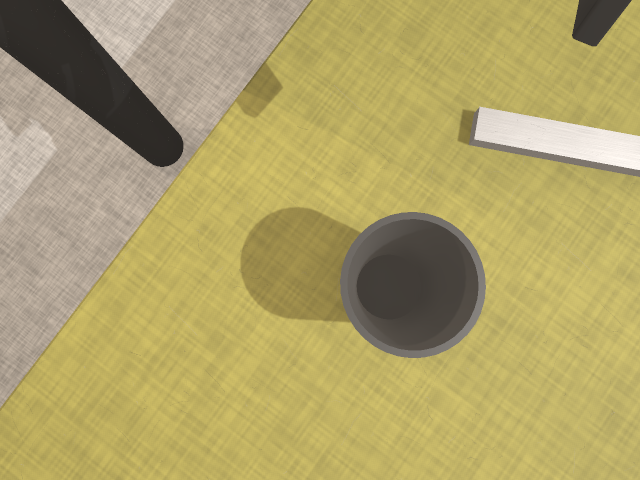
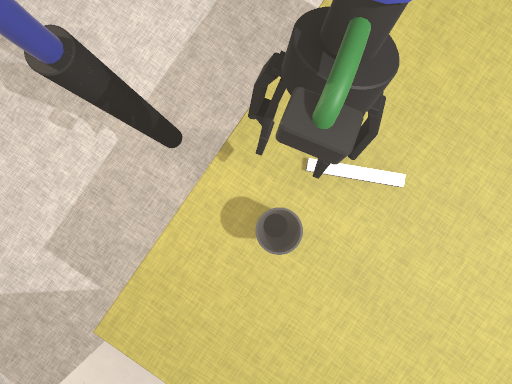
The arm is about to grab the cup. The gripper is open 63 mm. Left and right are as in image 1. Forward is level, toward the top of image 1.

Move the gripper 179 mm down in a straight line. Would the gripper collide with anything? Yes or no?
No
